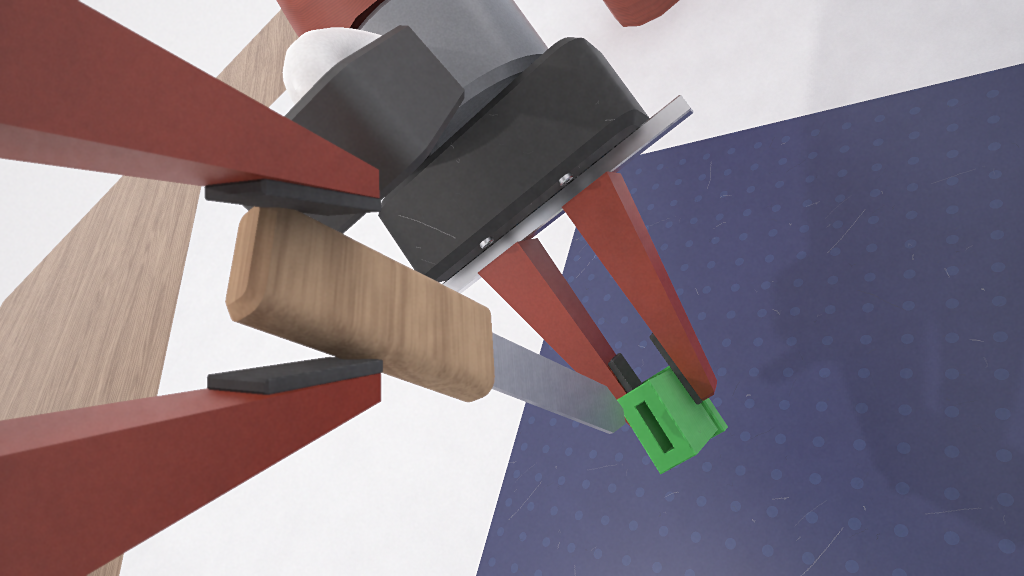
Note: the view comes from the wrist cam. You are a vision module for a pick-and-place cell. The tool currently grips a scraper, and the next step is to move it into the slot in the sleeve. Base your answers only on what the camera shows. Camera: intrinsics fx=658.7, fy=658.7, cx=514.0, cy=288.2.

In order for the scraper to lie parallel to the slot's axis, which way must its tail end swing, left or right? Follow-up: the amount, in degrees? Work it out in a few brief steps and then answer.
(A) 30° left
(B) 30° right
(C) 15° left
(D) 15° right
Leading end at [623, 416]
50 mm back along its center line: [508, 367]
If it were straight, that would be at [553, 458]
The difference has a component of 55.5 px left
At about 4.17 px/mm, that's 55.5 / 4.17 = 13.3 mm
Its tail end leans asin(13.3 / 50) = 15° that way, so its leading end points right
Answer: D

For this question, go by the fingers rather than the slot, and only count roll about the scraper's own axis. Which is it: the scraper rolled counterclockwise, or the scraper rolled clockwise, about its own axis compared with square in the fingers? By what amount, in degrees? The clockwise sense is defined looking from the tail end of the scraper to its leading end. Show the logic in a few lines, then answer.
Across its leading end, its midline runs from [622, 409] to [624, 423]
Square in the fingers, that would run from [625, 408] to [622, 424]
So it's rolled about 23° counterclockwise
Answer: counterclockwise, 23°

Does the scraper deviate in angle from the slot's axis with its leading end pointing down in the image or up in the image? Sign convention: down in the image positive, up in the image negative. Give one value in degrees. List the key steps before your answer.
Leading end at [623, 416]
50 mm back along its center line: [508, 367]
If it were straight, that would be at [553, 458]
The difference has a component of 82.1 px up in the image
At about 4.57 px/mm, that's 82.1 / 4.57 = 18.0 mm
Its tail end leans asin(18.0 / 50) = 21° that way, so its leading end points down in the image
Answer: +21

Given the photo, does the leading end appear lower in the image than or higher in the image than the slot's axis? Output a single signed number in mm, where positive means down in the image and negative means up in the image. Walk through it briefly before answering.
Leading end at [623, 416], slot at [654, 427]
Gap along the axis ≈ 8.9 mm
Pushed straight in, it lands at [632, 410]
Its miss has a component of 14.5 px up in the image
Scale that way ≈ 3.46 px/mm
Offset = 14.5 / 3.46 = 4.2 mm
Answer: -4.2

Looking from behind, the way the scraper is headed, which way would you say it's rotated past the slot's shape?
Clockwise.

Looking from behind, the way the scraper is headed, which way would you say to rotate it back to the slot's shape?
Counterclockwise.

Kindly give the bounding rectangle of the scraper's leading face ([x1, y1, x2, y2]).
[621, 408, 625, 424]

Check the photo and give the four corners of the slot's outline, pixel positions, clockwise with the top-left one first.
[635, 406], [644, 401], [674, 448], [664, 453]

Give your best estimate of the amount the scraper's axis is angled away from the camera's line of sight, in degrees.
34°
